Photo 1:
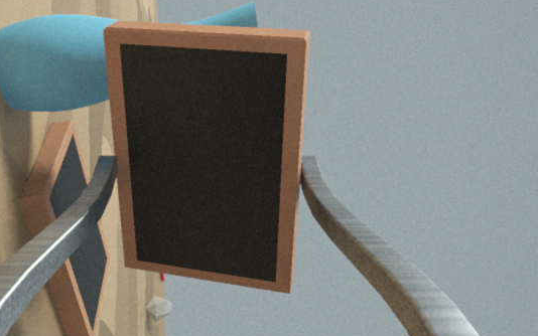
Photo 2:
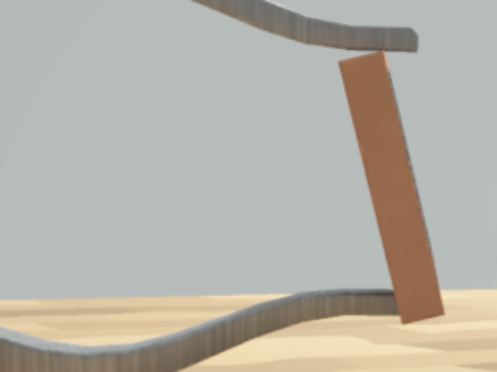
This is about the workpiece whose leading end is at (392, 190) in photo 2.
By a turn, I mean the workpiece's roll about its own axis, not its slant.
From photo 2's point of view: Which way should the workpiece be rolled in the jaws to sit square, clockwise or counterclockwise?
clockwise
